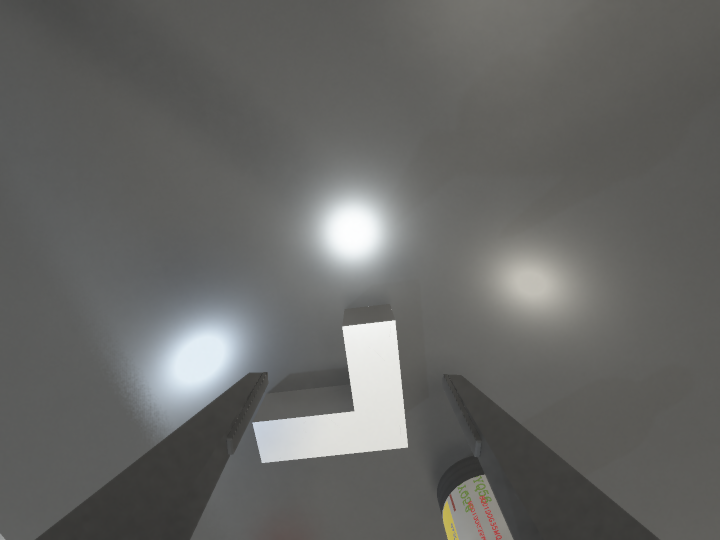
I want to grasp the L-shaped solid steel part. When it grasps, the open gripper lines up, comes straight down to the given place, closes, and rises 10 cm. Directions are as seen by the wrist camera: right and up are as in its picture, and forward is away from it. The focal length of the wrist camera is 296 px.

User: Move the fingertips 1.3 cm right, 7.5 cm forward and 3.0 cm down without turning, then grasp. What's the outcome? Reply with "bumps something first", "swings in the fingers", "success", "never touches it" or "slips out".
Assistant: success

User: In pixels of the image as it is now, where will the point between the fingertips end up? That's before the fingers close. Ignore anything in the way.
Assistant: (377, 382)

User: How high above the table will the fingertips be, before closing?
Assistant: 0.7 cm

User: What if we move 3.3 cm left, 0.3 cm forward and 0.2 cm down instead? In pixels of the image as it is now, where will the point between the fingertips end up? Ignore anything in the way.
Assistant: (266, 380)

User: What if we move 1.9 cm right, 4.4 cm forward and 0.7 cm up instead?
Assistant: (393, 333)

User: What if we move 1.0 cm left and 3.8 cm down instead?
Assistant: (327, 484)
